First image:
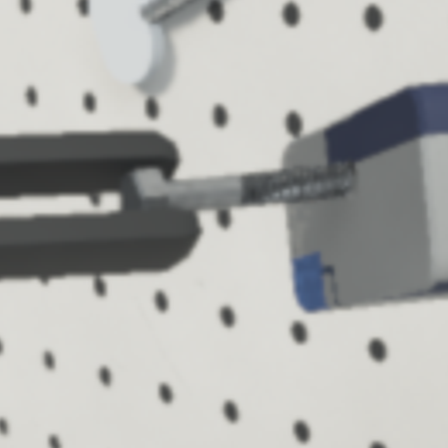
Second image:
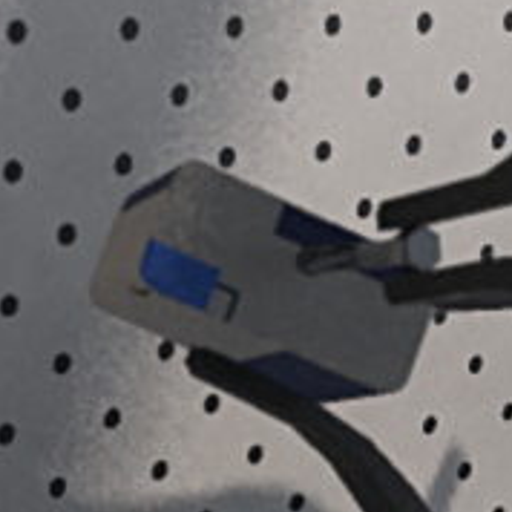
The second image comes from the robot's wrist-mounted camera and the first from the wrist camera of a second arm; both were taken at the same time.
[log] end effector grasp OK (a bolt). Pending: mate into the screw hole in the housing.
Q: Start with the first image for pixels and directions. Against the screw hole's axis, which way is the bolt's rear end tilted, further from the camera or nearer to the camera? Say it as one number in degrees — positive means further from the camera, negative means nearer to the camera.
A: -10

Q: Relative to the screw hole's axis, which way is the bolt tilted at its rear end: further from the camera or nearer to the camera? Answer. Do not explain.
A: Nearer

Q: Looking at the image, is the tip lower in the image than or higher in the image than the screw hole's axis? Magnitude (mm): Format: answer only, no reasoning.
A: 0.0 mm

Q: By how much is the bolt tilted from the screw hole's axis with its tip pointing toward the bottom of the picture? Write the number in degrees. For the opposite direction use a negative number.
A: 0

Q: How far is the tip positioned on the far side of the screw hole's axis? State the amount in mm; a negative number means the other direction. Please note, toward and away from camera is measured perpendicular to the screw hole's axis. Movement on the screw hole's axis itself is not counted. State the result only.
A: 0.0
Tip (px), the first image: (344, 180)
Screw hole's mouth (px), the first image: (350, 179)
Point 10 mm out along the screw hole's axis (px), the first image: (235, 191)
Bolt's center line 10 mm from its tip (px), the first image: (238, 191)
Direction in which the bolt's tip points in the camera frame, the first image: [0.96, -0.12, 0.25]
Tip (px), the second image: (311, 261)
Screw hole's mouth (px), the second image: (309, 261)
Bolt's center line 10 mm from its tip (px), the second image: (365, 255)
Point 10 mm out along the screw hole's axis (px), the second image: (350, 247)
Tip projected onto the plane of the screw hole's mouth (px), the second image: (309, 261)
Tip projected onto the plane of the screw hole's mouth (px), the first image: (350, 180)

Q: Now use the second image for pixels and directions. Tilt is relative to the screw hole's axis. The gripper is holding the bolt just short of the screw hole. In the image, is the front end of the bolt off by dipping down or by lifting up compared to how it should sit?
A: up

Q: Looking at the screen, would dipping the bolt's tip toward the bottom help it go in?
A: Yes
